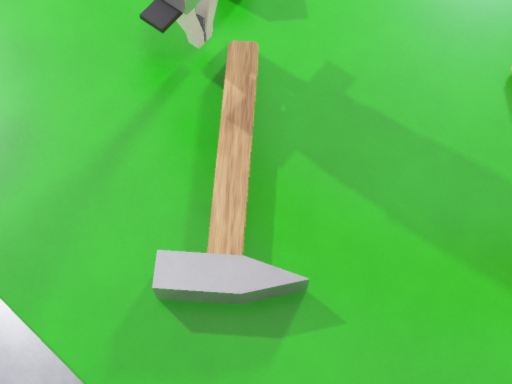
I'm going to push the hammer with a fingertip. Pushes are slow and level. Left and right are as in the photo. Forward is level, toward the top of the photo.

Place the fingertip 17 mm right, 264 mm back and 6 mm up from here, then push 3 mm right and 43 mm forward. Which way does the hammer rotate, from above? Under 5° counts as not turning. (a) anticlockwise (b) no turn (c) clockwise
b
